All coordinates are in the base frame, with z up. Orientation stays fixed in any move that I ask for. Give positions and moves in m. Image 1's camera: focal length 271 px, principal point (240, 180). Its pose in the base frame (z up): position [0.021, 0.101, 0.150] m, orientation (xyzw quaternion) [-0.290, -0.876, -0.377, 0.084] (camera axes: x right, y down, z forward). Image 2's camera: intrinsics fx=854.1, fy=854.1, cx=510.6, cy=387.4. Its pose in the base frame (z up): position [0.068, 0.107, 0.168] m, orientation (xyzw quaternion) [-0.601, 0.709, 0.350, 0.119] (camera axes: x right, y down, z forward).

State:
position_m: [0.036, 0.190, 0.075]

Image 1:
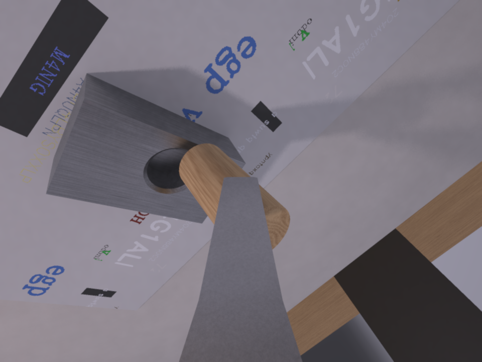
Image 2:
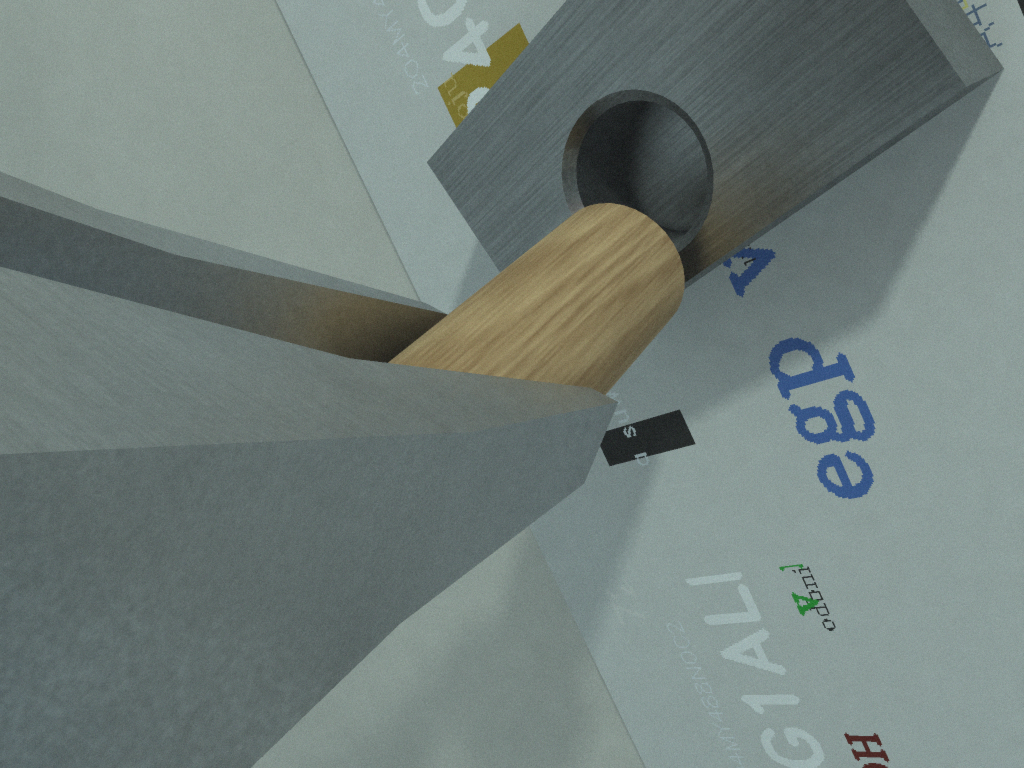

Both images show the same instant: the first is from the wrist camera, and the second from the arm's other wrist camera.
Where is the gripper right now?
[0.036, 0.190, 0.075]
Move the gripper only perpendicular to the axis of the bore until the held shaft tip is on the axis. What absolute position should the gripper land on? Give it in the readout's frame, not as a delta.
[0.051, 0.185, 0.075]
